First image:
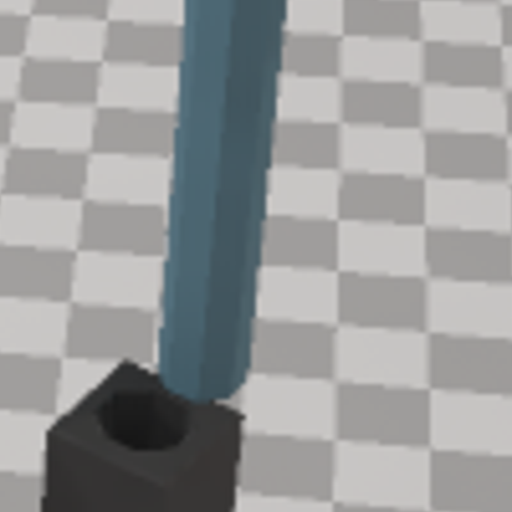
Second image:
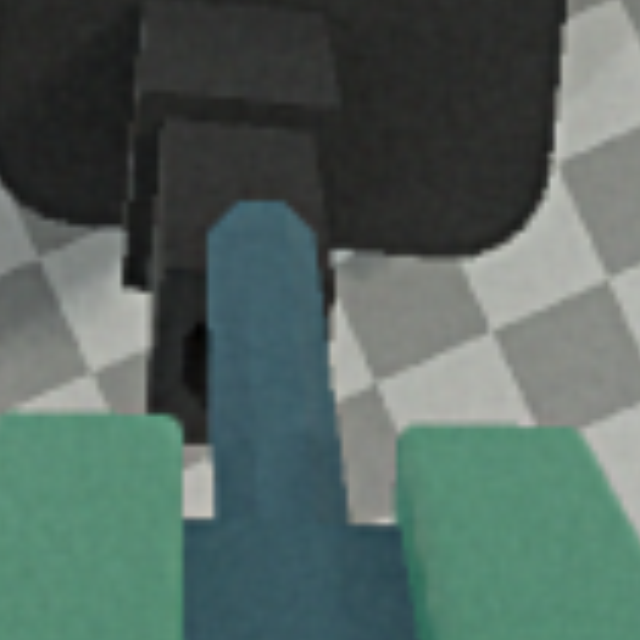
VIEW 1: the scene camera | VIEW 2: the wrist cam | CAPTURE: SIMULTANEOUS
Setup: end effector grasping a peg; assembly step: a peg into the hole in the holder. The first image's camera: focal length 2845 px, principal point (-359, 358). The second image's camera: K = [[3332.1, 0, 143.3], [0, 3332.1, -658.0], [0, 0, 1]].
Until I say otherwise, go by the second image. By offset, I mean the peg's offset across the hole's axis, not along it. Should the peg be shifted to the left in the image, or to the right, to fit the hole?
It should be shifted to the left.
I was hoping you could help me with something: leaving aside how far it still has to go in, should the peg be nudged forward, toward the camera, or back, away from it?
back
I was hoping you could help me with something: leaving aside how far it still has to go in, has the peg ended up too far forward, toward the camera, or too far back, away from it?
forward
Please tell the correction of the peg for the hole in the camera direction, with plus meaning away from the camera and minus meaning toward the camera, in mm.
+7 mm
